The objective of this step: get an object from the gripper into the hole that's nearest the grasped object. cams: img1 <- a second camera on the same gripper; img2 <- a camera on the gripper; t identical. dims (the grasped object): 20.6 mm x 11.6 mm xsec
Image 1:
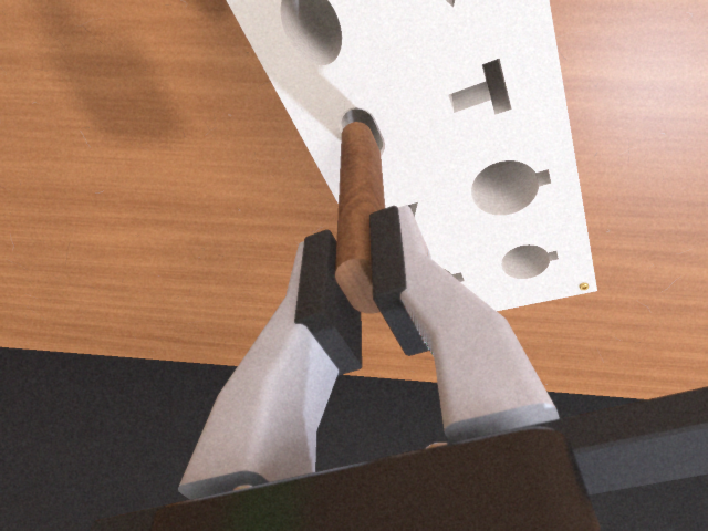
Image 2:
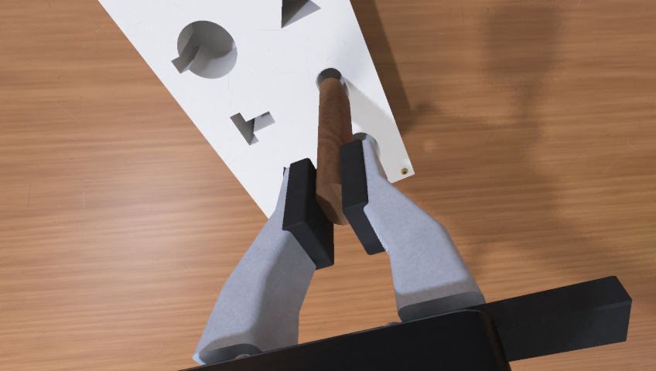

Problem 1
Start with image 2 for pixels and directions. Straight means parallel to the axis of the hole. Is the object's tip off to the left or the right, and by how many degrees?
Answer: The right, 6°

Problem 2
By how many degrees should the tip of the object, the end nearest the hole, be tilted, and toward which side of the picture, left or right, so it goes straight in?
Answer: 6° to the left
